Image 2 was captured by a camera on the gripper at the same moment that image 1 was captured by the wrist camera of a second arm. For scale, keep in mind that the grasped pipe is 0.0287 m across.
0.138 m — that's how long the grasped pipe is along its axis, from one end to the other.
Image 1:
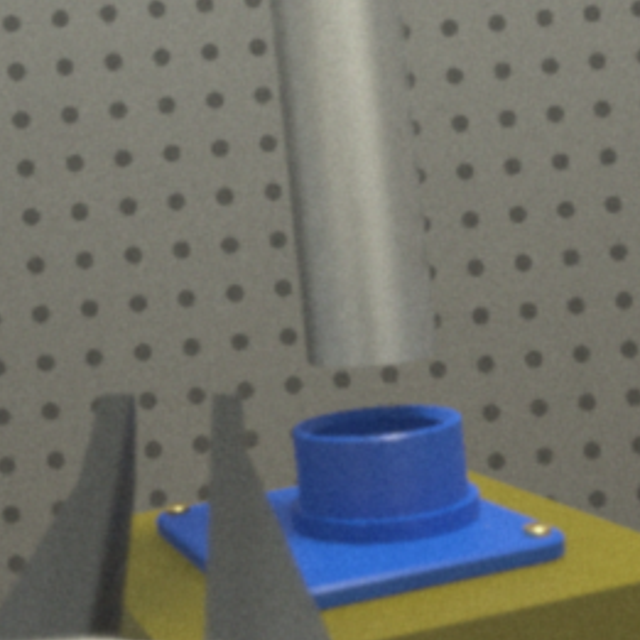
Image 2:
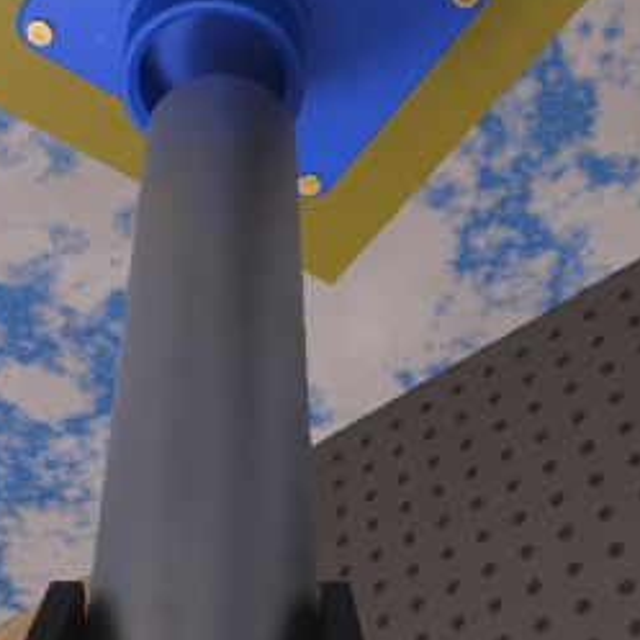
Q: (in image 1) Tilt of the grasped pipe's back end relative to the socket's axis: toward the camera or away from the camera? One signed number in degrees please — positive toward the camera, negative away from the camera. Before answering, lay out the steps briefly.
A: If it were straight, the grasped pipe would be seen about 82° from end-on
It's seen about 82° from end-on
Its back end leans 82 - 82 = 0°
=> 0
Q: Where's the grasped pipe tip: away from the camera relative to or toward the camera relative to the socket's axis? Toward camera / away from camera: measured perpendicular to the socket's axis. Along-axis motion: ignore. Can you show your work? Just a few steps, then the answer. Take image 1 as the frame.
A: Image 1: tip at [372, 355], socket at [375, 421]
Image 2: tip at [221, 141], socket at [212, 87]
Let g be the gap along the axis, d the offset away from image 1's camera, and s the offset to the right in image 1
s ≈ 0.7 mm
In image 1 it looks 14.0 mm out along the axis: 0.98 g + 0.18 d = 14.0
In image 2 it looks 2.2 mm across the axis (right is positive): 0.61 d - 0.79 s = 2.2
Solving: g = 13.5 mm, d = 4.5 mm
=> Away
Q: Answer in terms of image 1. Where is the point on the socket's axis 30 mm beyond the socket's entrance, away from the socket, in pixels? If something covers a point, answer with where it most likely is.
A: [361, 282]
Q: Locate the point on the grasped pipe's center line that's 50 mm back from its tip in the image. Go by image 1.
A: [348, 130]
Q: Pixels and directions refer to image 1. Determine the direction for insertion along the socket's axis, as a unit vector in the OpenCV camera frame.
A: [0.10, 0.99, -0.02]
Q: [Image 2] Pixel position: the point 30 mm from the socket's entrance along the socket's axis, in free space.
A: [208, 171]
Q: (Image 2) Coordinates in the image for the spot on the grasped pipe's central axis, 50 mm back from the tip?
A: [215, 308]
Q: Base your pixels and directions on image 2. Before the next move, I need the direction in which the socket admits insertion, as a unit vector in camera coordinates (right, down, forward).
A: [0.00, -0.66, 0.75]
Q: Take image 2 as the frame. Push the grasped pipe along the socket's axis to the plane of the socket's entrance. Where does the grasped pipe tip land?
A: [222, 106]
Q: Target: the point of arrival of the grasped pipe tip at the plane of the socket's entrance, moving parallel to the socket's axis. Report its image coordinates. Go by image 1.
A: [378, 416]
